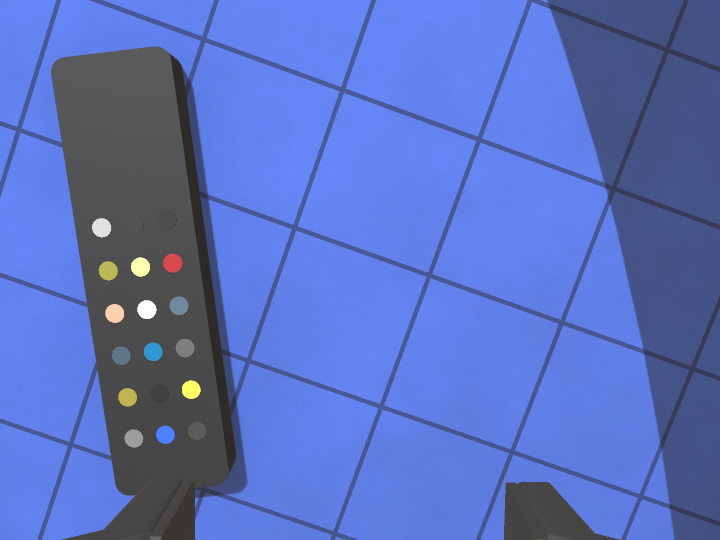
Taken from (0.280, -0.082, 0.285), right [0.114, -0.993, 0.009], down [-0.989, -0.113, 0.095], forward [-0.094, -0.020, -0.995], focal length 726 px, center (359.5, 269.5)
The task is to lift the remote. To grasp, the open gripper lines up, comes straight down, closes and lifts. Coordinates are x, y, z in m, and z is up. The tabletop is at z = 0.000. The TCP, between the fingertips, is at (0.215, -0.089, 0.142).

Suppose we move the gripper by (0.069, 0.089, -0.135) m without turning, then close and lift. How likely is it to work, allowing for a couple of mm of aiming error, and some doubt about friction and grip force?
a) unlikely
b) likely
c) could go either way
b

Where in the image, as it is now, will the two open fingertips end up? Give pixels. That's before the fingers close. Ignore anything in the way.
(53, 161) and (220, 163)

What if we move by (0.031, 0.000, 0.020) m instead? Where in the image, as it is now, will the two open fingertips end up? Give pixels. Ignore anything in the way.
(187, 397) and (550, 401)

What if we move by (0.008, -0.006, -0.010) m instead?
(235, 465) and (524, 467)
